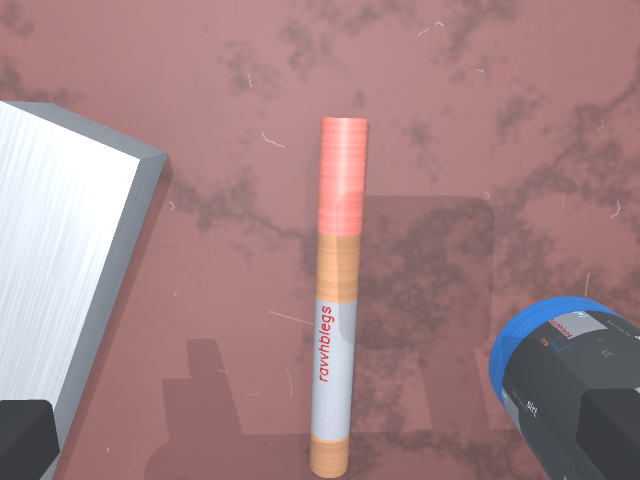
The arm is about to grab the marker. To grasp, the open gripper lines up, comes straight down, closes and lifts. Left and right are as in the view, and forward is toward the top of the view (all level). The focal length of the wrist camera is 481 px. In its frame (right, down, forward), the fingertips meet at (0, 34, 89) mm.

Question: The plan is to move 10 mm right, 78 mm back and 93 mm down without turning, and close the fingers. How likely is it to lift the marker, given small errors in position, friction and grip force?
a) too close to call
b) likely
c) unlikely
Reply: a

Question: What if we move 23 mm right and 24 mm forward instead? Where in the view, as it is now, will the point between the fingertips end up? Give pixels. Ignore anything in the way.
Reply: (452, 297)

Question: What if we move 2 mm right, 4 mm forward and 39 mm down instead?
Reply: (322, 316)
